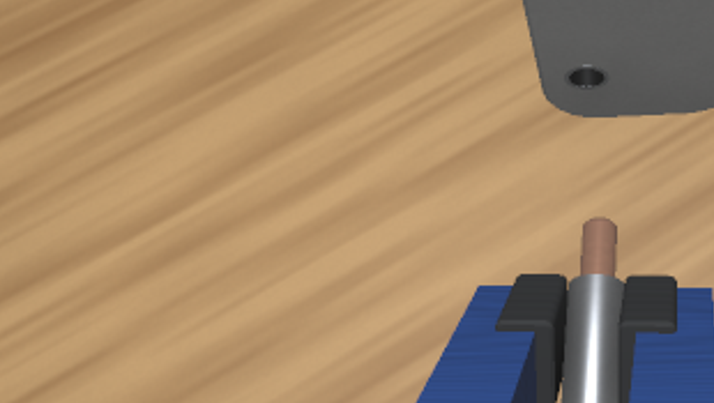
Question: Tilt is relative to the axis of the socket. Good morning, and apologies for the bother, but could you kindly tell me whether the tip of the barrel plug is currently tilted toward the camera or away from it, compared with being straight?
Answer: Away
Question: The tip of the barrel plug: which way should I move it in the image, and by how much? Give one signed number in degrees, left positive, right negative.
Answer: 4°
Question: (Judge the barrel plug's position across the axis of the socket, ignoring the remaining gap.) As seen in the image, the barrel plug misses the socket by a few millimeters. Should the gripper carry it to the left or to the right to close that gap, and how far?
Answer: To the left, 1.4 mm
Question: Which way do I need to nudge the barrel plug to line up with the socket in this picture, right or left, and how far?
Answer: Left, 1.4 mm
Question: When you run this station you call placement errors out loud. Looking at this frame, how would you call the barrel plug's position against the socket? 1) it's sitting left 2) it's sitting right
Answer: 2
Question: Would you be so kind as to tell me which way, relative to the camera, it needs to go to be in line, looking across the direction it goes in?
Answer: Away from the camera
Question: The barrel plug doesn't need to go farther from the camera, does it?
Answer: Yes, it does.
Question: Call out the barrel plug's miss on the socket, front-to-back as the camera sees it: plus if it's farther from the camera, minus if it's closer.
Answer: -5.6 mm
